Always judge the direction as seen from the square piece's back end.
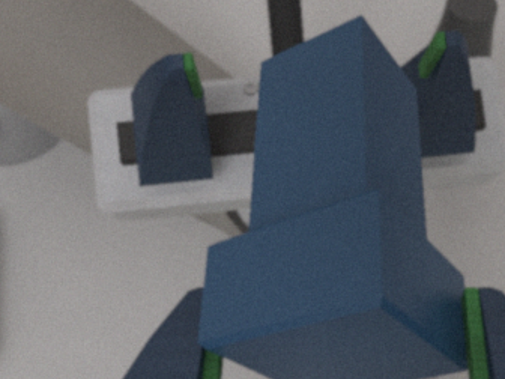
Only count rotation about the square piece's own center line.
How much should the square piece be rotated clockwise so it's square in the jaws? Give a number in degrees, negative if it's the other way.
31

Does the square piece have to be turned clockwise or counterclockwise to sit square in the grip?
Clockwise

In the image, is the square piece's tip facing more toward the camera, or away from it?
Away
